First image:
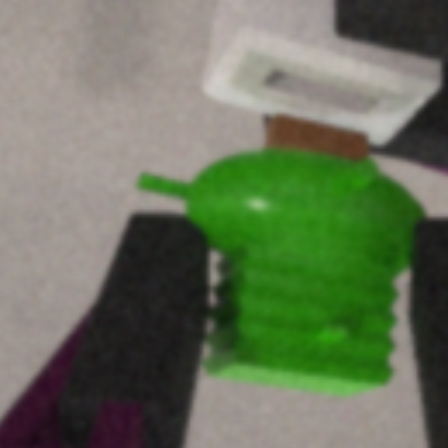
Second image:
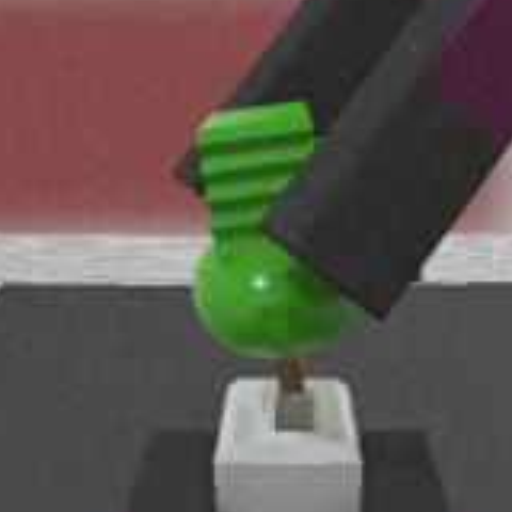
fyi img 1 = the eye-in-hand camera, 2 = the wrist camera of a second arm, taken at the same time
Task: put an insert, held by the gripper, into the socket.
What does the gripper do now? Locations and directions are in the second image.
Tilt the insert's tail end 8° to the right and 3° further from the camera, pivoting on its tip. Then push it straight in.
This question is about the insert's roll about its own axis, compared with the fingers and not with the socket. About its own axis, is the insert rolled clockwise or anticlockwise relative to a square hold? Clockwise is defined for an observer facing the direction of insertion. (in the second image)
clockwise
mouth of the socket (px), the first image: (322, 97)
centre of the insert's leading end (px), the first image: (318, 126)
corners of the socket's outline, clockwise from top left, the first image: (275, 73), (381, 103), (366, 120), (262, 91)
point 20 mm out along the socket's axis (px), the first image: (309, 235)
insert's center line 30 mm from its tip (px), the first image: (297, 355)
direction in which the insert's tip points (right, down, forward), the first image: [0.10, -0.85, 0.52]
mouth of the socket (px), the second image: (294, 408)
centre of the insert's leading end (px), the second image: (292, 376)
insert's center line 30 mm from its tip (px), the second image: (258, 140)
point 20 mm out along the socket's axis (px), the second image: (294, 254)
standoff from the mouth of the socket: 4.4 mm
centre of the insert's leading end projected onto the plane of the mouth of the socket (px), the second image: (292, 408)
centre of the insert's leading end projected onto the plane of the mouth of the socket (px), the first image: (321, 98)
